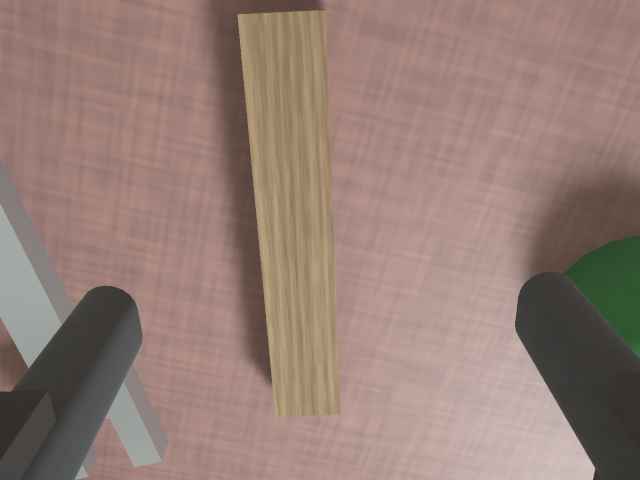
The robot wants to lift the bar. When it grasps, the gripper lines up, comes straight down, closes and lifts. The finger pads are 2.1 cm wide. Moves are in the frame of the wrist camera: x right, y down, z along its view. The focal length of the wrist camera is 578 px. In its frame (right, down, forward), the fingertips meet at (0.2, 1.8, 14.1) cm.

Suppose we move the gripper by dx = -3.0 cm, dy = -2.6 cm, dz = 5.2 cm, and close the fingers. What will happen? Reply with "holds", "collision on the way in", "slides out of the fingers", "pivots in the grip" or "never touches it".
holds
